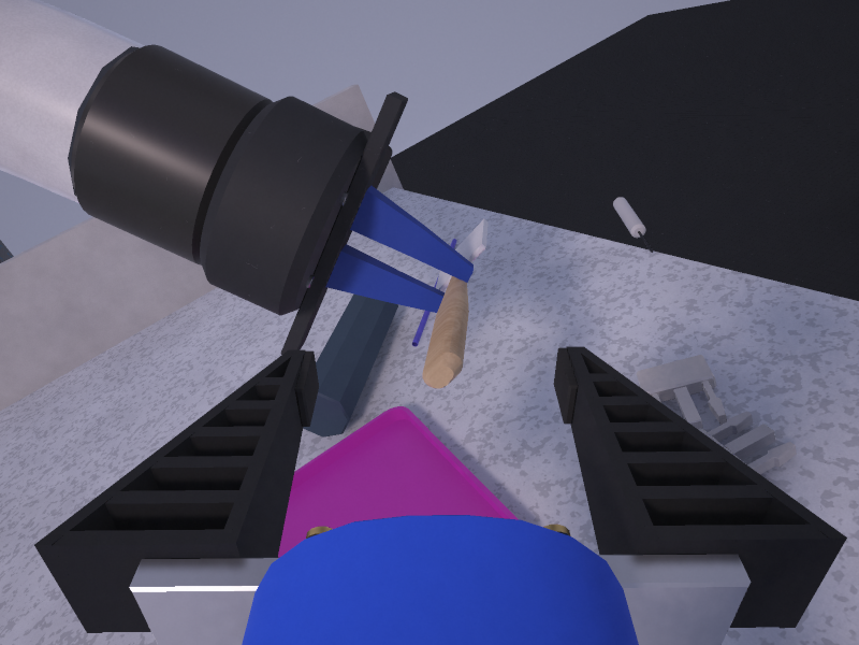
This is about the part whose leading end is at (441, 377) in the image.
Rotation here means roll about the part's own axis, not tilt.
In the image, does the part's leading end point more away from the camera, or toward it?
toward
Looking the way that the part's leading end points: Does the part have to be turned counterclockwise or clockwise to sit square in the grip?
clockwise
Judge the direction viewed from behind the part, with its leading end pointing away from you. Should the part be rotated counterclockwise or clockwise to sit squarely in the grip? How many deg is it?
16 deg clockwise
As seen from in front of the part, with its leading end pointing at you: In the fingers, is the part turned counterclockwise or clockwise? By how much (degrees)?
16 deg clockwise
